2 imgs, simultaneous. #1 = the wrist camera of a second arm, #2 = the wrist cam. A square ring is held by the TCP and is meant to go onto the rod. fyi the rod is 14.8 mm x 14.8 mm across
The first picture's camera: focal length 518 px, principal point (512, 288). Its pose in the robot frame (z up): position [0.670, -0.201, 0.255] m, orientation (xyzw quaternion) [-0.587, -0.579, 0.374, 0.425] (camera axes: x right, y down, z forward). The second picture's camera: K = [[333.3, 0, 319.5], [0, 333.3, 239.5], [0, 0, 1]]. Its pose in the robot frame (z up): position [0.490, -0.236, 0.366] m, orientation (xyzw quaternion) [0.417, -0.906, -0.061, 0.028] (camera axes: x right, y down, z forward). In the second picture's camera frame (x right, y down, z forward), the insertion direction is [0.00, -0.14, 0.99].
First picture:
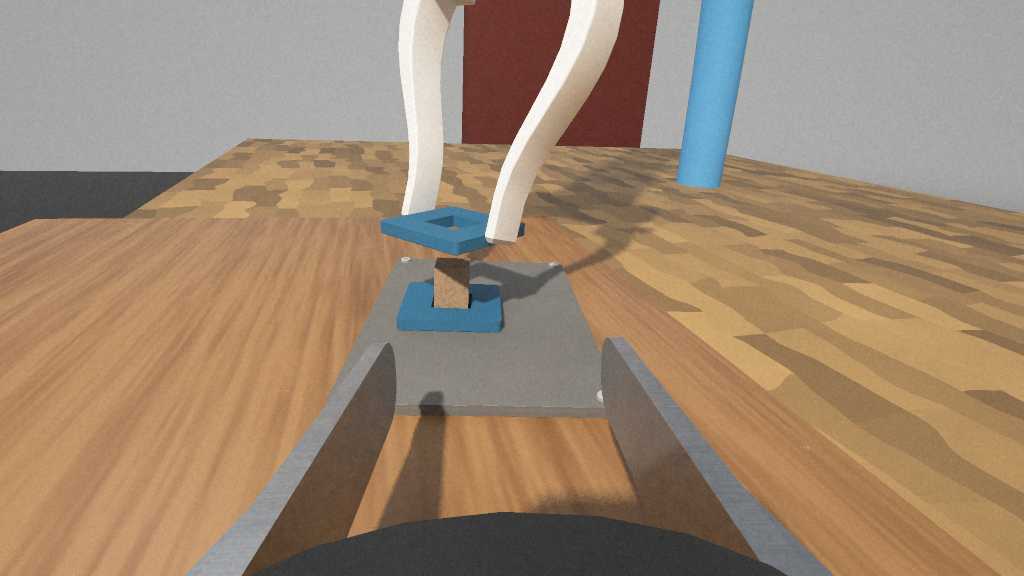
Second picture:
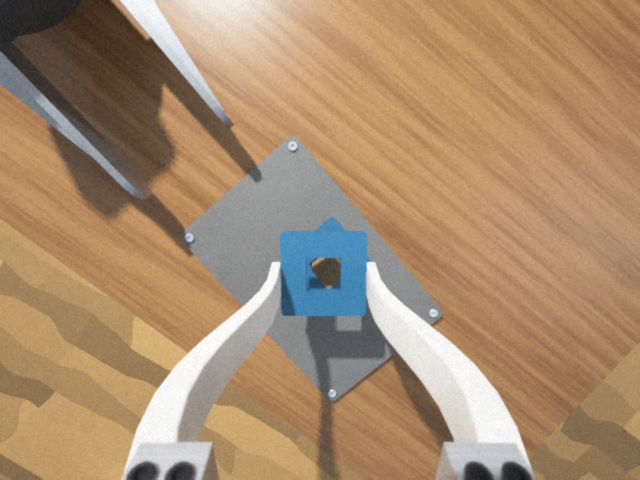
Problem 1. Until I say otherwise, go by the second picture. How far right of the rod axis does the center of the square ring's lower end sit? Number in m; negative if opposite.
-0.004

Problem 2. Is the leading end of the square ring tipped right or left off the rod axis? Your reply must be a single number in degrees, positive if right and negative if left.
0.0

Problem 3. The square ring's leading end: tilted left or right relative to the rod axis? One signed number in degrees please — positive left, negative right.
0.0

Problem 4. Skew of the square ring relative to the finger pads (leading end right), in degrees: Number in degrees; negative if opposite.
0.0

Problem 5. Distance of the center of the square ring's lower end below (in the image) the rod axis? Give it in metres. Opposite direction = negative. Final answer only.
-0.003

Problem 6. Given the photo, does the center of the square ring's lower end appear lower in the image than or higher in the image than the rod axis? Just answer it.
higher

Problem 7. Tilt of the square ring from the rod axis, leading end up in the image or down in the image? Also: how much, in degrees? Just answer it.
0.0°
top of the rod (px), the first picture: (452, 263)
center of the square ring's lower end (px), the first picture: (454, 233)
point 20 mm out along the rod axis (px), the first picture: (453, 218)
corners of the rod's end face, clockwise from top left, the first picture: (437, 257), (469, 258), (469, 269), (434, 268)
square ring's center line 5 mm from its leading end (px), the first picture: (454, 222)
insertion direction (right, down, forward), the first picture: [-0.05, 0.93, 0.36]
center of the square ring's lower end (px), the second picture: (323, 272)
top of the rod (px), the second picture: (329, 272)
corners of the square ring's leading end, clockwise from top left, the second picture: (281, 230), (366, 230), (364, 312), (282, 312)
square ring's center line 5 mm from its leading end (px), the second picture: (323, 274)
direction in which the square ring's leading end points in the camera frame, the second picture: [0.00, -0.14, 0.99]
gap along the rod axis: 0.015 m
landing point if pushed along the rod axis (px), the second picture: (323, 266)
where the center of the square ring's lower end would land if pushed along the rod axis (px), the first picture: (453, 266)

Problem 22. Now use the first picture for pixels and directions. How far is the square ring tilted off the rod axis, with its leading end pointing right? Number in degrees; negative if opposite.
0.0
